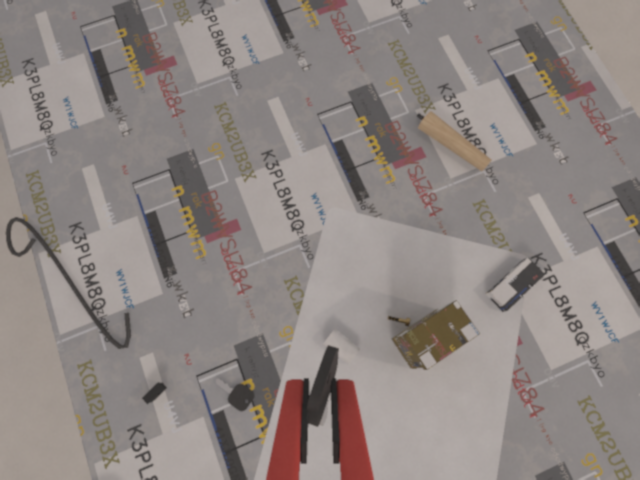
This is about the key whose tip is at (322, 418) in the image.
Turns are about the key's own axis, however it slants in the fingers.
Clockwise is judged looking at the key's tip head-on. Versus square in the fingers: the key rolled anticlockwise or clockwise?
Anticlockwise

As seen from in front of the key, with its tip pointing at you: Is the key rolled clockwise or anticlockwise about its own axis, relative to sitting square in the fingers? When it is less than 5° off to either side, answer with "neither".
Anticlockwise

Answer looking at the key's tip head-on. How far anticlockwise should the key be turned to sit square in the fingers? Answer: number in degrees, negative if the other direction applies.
-18

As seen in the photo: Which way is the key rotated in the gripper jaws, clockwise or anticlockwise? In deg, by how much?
18° clockwise
